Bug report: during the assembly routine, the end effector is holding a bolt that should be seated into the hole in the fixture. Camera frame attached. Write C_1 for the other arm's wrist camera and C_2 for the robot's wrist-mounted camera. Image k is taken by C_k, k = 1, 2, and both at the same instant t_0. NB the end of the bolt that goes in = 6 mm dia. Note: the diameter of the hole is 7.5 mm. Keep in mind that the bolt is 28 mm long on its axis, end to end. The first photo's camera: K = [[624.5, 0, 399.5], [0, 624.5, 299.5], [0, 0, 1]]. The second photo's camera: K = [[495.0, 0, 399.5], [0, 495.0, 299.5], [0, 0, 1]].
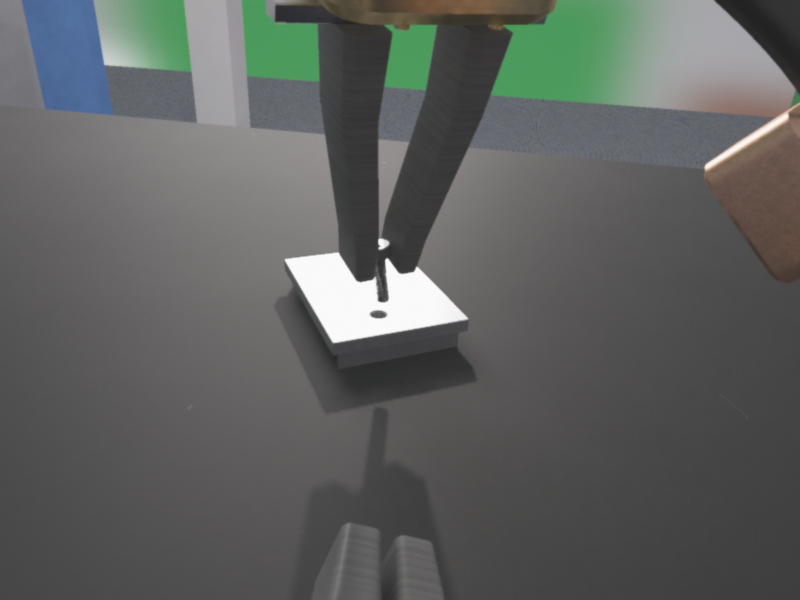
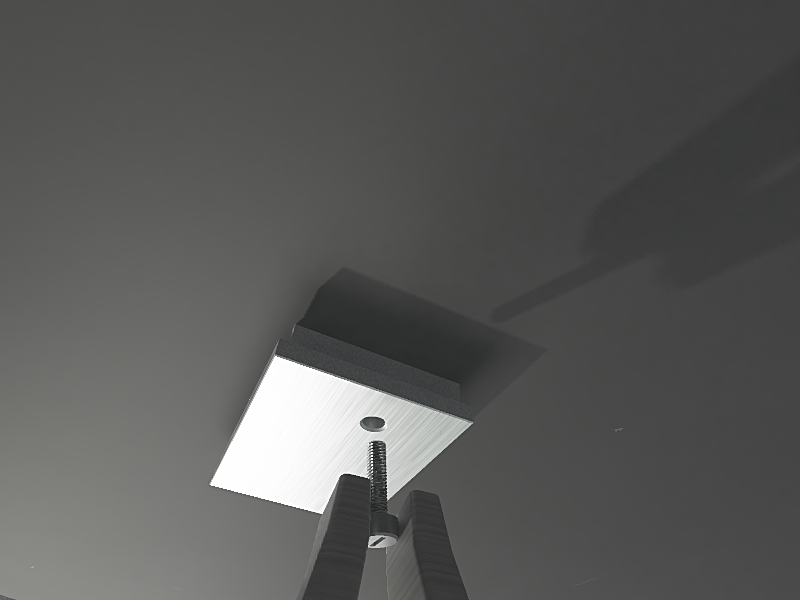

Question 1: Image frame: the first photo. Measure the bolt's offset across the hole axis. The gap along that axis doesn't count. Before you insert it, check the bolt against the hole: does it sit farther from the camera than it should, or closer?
Closer
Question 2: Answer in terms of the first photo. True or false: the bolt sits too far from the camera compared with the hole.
False
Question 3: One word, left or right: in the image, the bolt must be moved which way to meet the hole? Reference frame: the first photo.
left
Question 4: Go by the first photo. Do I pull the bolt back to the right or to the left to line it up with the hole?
left
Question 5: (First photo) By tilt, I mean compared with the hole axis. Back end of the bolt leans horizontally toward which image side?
Left
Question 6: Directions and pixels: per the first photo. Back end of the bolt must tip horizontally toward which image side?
Right
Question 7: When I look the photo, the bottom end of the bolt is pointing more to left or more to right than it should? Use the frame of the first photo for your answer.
right
